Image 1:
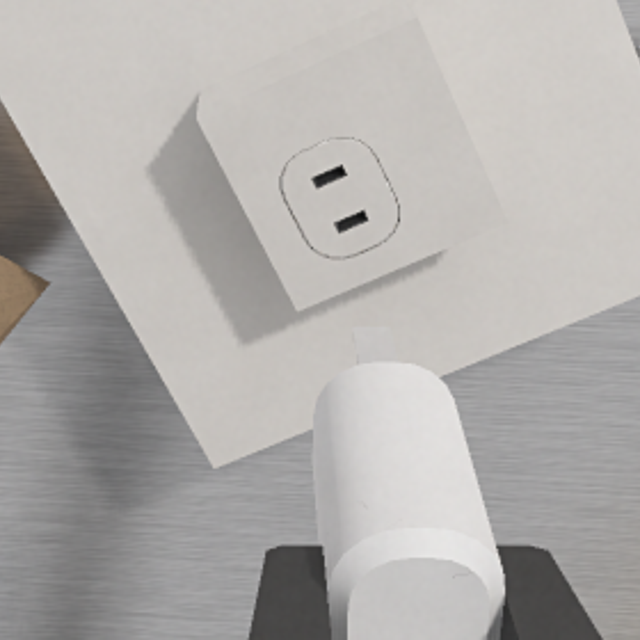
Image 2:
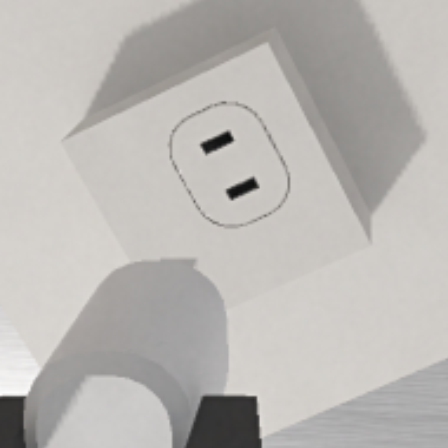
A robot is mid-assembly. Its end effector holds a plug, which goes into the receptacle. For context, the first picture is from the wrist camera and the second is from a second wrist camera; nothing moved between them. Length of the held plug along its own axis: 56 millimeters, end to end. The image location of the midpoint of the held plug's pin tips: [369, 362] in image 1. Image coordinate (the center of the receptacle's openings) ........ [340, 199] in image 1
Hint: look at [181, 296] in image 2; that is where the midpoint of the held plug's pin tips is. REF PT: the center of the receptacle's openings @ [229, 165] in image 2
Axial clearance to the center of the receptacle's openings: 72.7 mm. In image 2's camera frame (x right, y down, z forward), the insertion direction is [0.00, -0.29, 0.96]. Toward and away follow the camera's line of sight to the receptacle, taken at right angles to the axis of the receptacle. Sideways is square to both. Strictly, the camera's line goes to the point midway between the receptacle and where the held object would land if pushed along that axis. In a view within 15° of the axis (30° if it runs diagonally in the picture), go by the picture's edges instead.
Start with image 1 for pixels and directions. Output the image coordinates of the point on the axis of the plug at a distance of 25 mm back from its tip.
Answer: [387, 461]
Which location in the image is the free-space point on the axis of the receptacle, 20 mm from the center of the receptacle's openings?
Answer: [347, 236]
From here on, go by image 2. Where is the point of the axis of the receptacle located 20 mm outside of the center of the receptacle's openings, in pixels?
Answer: [218, 192]
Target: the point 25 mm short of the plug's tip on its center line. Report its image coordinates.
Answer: [153, 356]
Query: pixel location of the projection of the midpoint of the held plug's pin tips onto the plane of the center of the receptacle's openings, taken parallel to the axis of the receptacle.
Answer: [233, 171]
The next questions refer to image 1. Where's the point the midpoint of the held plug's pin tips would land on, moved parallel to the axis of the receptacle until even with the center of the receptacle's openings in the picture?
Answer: [337, 193]
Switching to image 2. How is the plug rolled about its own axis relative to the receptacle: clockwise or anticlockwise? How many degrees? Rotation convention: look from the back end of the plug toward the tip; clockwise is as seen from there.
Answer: 26° clockwise
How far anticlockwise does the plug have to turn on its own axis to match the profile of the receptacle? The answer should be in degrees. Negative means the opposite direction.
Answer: 26
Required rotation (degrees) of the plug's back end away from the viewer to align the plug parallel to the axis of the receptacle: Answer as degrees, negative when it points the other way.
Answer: 2
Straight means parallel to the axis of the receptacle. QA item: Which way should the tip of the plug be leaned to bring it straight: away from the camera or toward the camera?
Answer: The tip should be leaned 2° toward the camera.
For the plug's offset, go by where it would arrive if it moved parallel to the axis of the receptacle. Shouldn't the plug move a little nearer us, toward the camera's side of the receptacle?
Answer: Yes
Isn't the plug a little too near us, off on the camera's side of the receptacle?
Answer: No
